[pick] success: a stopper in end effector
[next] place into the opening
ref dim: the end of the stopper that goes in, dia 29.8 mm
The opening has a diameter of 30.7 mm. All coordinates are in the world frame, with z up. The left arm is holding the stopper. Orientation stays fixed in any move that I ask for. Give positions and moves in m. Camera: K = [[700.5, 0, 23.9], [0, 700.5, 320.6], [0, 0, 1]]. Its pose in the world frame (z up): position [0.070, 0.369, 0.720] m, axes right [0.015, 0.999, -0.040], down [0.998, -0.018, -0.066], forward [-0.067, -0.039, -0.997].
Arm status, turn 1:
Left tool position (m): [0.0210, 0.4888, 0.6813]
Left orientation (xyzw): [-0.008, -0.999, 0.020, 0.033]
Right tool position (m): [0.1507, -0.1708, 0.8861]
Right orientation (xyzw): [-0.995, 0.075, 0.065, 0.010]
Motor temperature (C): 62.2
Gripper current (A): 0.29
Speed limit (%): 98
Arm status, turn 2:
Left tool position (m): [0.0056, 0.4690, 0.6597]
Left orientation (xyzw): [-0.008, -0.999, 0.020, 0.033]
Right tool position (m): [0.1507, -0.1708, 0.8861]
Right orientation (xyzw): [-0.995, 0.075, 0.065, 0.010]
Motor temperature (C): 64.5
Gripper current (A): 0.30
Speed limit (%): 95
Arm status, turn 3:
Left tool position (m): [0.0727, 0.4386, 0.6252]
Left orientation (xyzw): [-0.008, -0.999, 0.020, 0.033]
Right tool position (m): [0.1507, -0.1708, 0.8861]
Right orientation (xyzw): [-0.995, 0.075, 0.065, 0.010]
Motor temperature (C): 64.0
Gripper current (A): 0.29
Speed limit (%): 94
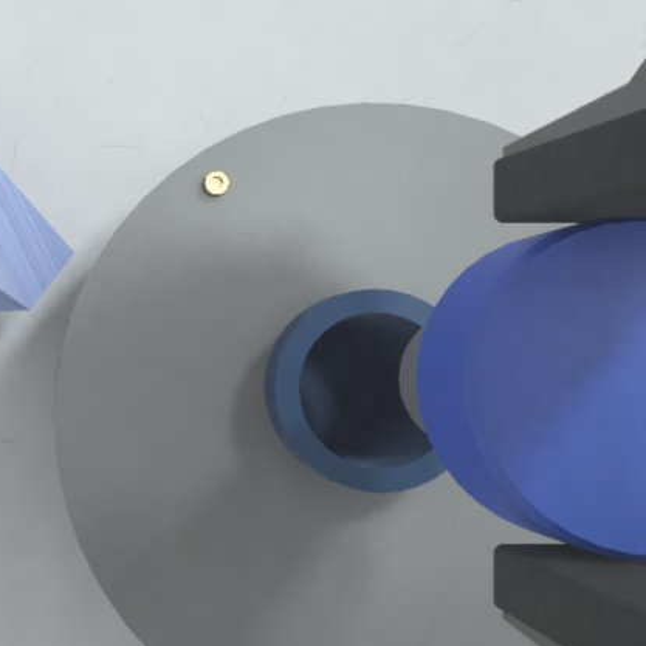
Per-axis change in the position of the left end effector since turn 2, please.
[0.0671, -0.0304, -0.0345]
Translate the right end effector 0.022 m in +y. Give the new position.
[0.1507, -0.1488, 0.8861]
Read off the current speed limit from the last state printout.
94%
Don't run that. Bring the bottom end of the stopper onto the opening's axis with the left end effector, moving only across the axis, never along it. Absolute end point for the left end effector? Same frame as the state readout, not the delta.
[0.0748, 0.4317, 0.6252]
